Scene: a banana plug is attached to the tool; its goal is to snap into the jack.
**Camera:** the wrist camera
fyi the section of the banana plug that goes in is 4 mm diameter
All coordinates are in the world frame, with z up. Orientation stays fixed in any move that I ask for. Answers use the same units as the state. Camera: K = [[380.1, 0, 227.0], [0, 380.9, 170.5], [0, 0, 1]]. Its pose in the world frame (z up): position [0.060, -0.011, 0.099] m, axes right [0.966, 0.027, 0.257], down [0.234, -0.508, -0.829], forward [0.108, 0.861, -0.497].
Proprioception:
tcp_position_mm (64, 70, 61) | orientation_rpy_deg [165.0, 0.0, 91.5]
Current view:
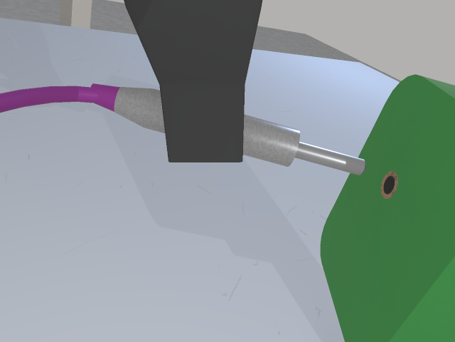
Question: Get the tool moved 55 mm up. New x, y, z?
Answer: (64, 70, 116)

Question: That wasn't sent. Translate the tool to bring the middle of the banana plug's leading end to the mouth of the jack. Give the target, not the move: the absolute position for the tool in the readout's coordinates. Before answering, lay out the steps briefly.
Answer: Now at (64, 70, 61)
Move by (8, 0, -3)
x: 64 + 8 = 72
y: 70 + 0 = 70
z: 61 - 3 = 58
Answer: (72, 70, 58)

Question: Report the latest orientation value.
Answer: [165.0, 0.0, 91.5]
